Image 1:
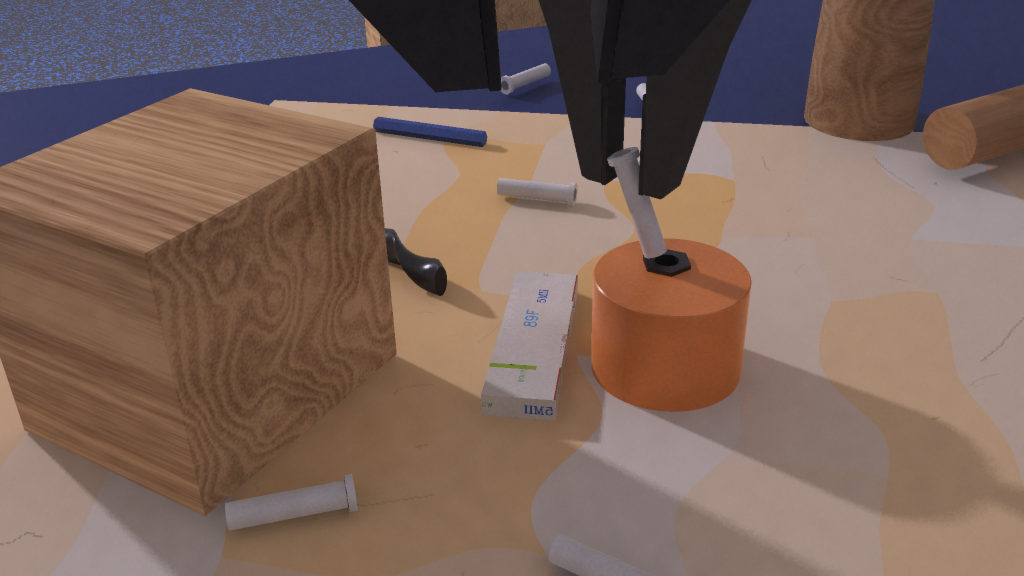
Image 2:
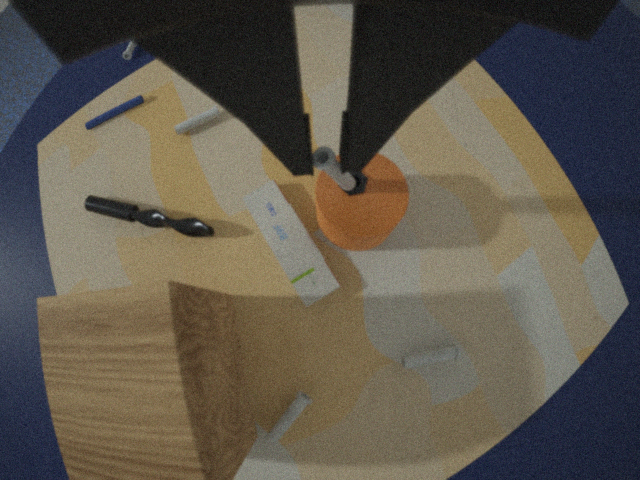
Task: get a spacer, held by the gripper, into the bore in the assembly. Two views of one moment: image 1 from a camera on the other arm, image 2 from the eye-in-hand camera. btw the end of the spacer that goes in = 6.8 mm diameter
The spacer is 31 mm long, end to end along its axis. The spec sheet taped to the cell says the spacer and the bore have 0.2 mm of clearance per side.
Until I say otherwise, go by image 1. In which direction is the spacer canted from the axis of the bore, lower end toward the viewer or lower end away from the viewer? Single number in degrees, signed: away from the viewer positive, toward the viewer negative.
-9
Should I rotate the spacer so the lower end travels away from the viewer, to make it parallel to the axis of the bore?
Yes
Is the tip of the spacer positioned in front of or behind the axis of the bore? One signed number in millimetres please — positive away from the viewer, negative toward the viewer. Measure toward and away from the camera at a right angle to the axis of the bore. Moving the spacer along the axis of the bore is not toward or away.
-1
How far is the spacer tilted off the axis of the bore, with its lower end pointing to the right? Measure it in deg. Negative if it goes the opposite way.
20
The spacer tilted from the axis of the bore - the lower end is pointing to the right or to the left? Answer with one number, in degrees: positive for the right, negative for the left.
20
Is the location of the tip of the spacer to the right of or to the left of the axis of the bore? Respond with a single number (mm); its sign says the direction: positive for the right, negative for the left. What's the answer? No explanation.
-3
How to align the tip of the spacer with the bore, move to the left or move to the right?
Right
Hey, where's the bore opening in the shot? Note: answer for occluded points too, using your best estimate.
[666, 260]
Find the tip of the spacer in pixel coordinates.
[655, 253]
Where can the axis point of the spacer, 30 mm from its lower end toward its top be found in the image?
[623, 156]
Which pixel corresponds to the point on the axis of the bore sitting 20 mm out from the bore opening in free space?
[670, 197]
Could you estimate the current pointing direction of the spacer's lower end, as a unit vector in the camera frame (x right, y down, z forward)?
[0.34, 0.89, 0.30]
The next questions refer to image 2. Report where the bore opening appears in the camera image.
[353, 181]
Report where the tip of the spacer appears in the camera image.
[348, 183]
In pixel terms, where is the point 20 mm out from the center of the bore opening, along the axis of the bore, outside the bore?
[357, 161]
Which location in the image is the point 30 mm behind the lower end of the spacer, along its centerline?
[323, 158]
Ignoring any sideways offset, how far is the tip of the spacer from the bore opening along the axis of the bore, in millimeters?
2 mm
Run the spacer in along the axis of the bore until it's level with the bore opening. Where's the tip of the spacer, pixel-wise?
[348, 185]
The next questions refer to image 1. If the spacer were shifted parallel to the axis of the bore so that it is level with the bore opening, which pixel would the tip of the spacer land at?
[655, 260]
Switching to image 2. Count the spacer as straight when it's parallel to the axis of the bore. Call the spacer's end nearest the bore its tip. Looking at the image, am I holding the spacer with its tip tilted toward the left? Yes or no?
No
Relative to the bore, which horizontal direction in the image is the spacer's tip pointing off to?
Right
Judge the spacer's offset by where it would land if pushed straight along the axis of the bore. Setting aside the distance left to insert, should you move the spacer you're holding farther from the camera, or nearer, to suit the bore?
Farther
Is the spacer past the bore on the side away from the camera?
No
